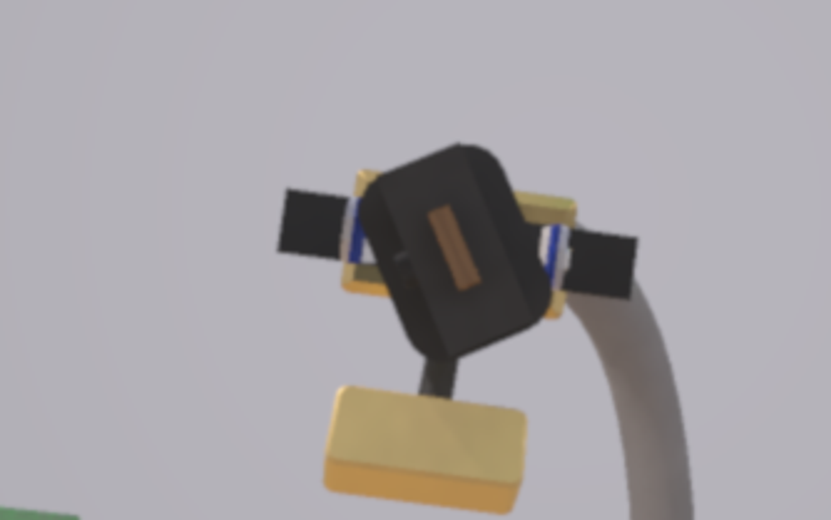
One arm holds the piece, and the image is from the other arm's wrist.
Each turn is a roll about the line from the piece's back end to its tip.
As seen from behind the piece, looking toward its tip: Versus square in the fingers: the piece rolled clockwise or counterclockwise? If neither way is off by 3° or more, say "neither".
Clockwise

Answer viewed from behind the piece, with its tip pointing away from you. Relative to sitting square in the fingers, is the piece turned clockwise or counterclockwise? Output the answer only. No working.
Clockwise

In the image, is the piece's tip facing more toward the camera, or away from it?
Toward
